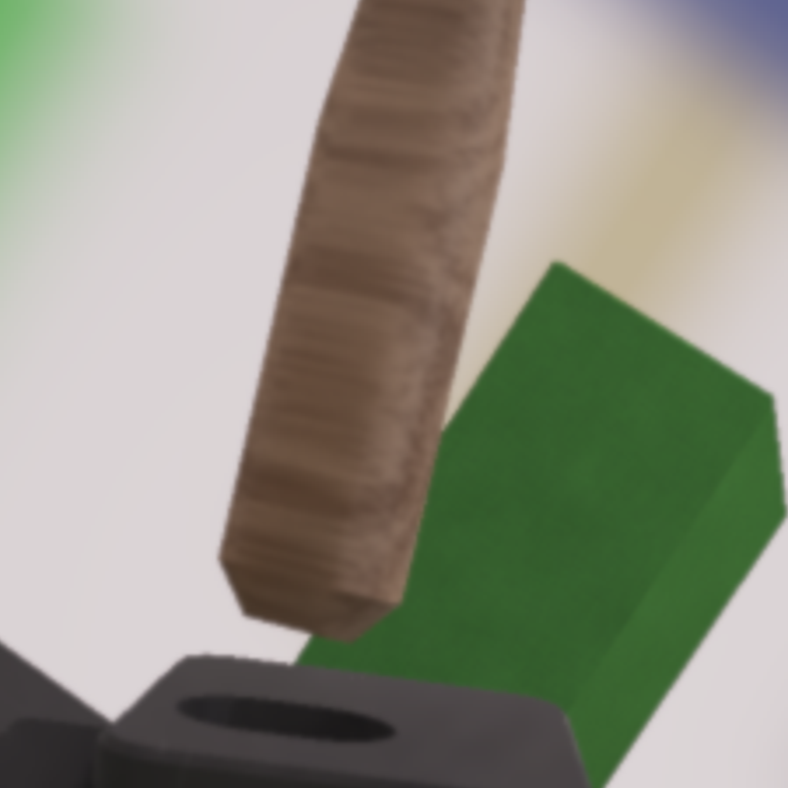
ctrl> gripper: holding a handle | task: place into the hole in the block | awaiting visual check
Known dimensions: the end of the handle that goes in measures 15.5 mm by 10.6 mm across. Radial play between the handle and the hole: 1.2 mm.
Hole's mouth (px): (286, 718)
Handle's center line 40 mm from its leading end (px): (412, 137)
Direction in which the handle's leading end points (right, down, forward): [-0.24, 0.97, 0.07]

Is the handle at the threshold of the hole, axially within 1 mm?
No
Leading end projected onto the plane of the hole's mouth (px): (287, 712)

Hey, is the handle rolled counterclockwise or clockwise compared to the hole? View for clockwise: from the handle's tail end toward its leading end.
Clockwise

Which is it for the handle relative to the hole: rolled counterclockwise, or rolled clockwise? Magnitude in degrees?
Clockwise, 20°

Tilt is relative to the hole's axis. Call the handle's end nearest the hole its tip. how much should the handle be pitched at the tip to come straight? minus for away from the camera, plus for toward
-6°

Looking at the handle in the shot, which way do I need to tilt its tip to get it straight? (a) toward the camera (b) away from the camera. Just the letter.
b

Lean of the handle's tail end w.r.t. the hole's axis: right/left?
Right

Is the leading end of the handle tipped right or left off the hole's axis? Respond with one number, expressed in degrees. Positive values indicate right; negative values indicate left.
-6

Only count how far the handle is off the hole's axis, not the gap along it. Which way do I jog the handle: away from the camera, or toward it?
toward

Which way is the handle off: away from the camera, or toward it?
away
